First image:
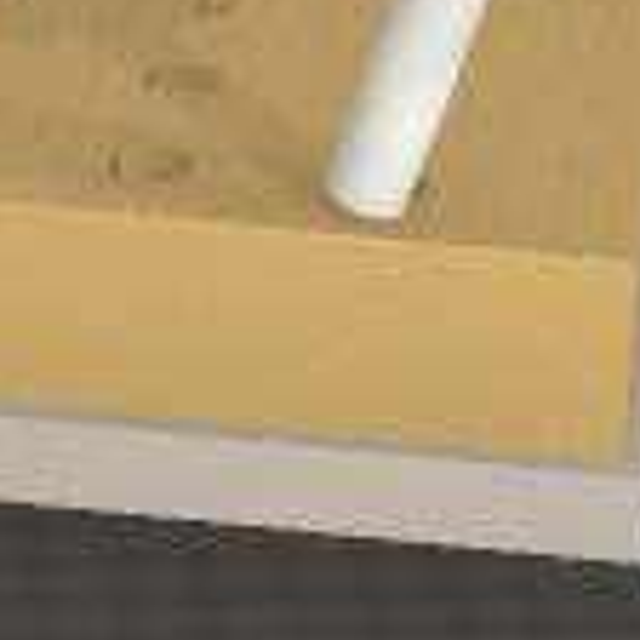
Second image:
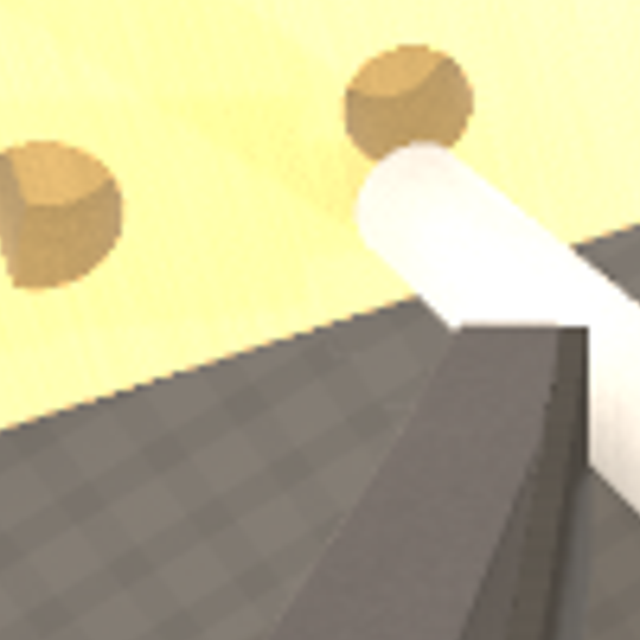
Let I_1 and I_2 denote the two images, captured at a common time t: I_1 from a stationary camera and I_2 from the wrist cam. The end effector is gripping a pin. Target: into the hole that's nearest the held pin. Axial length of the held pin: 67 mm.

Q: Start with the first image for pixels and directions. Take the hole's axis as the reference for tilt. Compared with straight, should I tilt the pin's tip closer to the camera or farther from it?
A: Closer to the camera.

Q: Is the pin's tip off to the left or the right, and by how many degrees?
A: The left, 16°

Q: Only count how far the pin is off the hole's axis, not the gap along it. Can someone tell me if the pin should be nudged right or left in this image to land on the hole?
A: It should be nudged right.

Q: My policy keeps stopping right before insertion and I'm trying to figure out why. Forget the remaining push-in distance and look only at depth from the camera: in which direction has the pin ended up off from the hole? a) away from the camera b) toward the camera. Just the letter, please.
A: b
